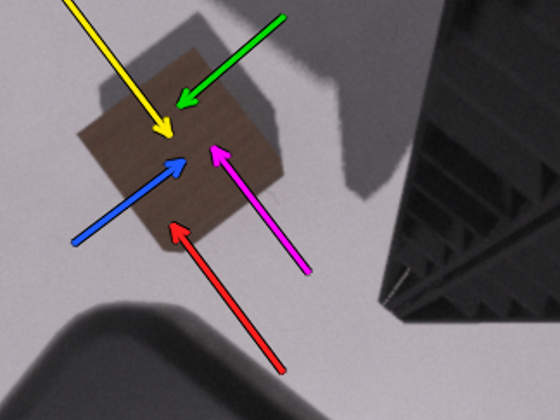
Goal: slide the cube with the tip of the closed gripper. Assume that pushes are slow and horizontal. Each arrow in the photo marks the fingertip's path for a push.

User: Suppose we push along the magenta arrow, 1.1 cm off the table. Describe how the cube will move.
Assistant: It slides, and turns counterclockwise by about 50° (seen from above).
